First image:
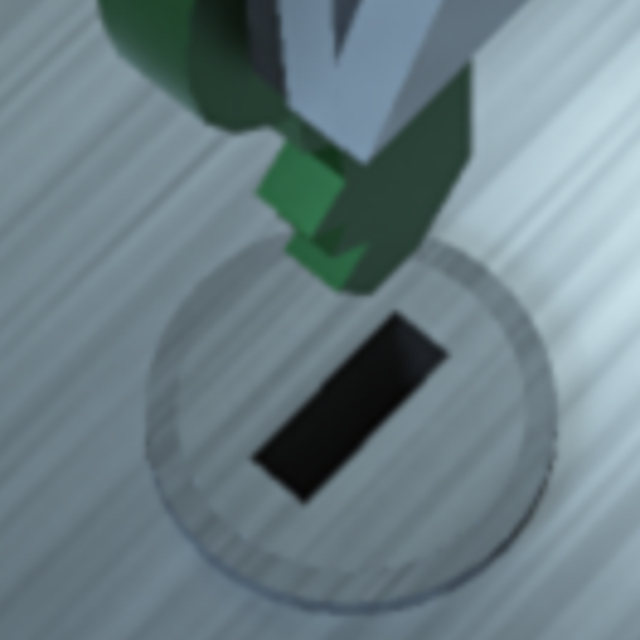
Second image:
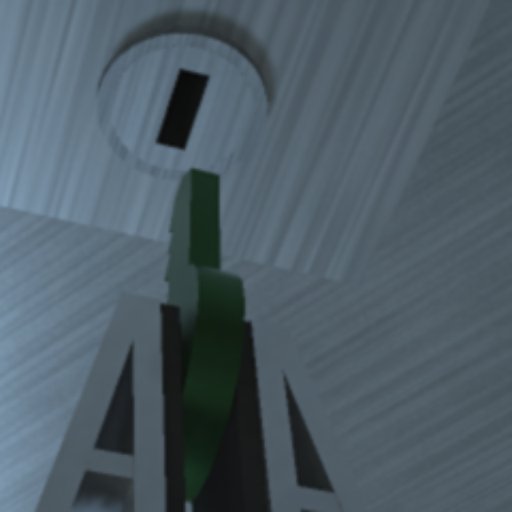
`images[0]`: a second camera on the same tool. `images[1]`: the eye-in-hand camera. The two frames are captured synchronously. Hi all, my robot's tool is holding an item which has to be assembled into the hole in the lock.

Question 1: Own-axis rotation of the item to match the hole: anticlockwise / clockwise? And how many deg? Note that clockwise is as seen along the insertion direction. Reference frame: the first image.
0°

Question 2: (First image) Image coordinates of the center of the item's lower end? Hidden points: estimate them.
(369,250)

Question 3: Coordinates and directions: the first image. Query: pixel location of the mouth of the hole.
(350,406)

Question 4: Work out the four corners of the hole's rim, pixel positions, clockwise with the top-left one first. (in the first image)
(394,309), (451,355), (305,507), (248,459)

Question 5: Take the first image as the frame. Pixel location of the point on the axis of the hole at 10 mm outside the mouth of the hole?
(349,308)

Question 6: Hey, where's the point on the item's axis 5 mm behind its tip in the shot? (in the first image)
(365,189)

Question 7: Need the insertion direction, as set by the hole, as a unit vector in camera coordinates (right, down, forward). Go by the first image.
[0.02, 0.45, 0.89]

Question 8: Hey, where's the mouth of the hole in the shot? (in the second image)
(182,109)

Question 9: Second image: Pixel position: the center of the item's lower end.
(192,191)

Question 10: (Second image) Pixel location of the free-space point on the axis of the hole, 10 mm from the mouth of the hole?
(184,163)

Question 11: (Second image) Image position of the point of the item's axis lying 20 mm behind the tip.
(189,324)

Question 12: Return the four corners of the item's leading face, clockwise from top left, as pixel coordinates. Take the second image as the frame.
(182,176), (210,183), (202,205), (174,198)

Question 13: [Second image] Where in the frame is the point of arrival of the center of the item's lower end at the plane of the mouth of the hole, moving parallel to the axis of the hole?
(188,106)

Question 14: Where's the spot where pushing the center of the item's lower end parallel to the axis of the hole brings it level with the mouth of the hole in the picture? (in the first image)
(369,405)
